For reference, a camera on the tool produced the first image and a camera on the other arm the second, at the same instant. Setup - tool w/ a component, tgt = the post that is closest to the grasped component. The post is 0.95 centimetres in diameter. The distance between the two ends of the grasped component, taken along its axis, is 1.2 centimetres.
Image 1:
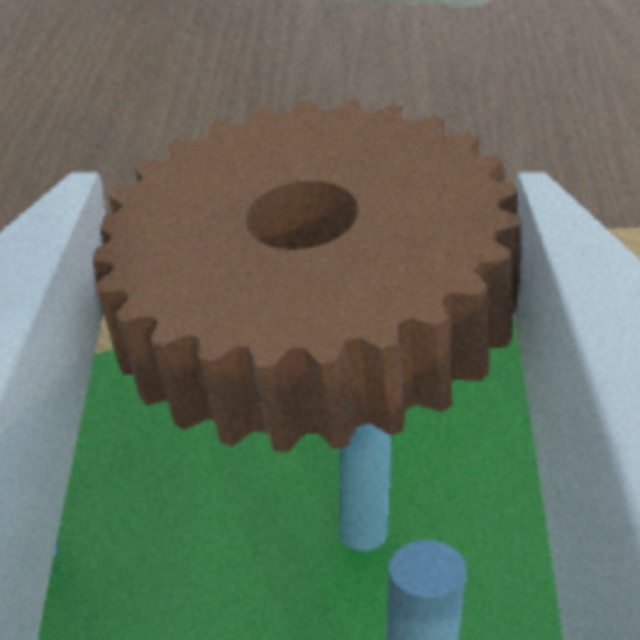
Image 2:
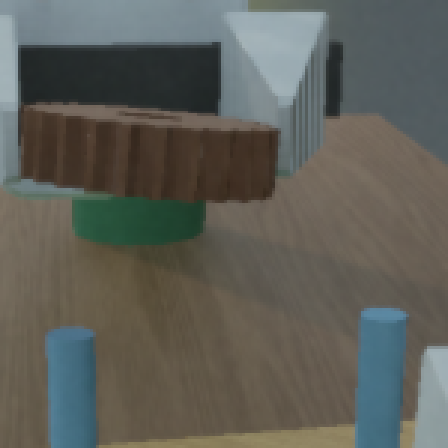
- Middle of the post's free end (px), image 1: (427, 568)
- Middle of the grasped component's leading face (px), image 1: (314, 298)
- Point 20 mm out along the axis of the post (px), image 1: (437, 451)
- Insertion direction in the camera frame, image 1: [0.01, 0.86, 0.50]
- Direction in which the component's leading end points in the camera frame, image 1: [0.11, 0.82, 0.57]
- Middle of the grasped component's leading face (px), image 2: (144, 183)
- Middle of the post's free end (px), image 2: (70, 334)
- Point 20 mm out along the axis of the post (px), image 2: (67, 235)
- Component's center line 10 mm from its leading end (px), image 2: (149, 127)
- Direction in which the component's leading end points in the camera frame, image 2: [-0.09, 0.97, 0.23]
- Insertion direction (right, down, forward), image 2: [0.00, 0.95, 0.32]
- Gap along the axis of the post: 32.4 mm
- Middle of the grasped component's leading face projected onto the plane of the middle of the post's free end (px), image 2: (146, 351)
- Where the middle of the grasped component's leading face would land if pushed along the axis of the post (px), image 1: (316, 498)

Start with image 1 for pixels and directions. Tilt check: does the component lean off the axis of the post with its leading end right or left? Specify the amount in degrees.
Right, 6°

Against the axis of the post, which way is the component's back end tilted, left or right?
Left

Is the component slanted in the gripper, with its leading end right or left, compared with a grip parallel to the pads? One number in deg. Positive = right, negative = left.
6

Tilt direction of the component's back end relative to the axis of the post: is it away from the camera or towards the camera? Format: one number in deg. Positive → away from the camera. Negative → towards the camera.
-5

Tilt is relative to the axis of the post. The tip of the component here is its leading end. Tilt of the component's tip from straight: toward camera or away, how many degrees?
Away, 5°

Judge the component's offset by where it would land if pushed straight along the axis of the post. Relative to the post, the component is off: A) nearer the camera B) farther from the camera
B

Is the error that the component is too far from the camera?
Yes
